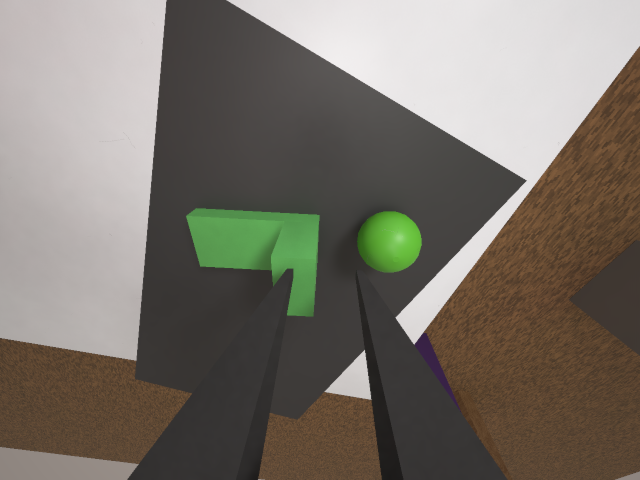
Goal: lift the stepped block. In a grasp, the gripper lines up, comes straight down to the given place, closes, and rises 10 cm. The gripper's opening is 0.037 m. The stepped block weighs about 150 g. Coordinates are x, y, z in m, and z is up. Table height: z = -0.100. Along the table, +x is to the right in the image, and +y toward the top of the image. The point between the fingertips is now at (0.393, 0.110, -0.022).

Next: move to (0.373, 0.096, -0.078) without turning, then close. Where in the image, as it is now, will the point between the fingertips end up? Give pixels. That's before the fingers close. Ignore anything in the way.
(301, 244)

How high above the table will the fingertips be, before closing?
0.022 m

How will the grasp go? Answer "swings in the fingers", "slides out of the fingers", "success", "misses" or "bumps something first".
success
